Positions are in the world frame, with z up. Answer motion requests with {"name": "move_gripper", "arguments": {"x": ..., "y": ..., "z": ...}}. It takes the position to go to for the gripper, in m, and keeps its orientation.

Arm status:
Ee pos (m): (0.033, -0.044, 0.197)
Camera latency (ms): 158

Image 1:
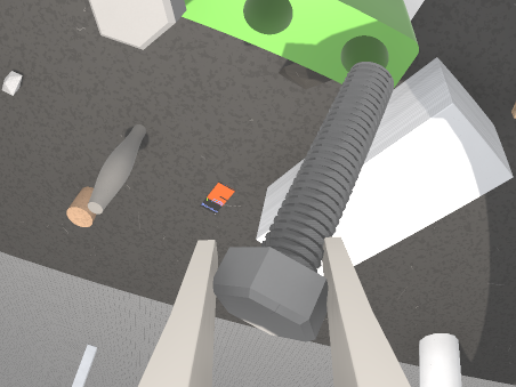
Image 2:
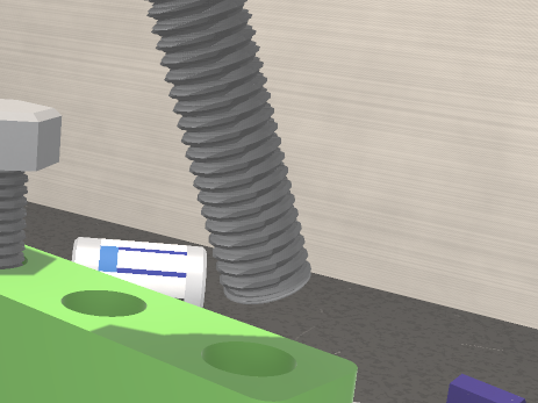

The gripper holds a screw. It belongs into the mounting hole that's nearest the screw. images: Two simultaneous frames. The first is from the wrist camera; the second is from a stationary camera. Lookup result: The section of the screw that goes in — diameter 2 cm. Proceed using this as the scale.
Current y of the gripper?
-0.044 m
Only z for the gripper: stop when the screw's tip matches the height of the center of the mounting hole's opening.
{"name": "move_gripper", "arguments": {"x": 0.033, "y": -0.044, "z": 0.179}}
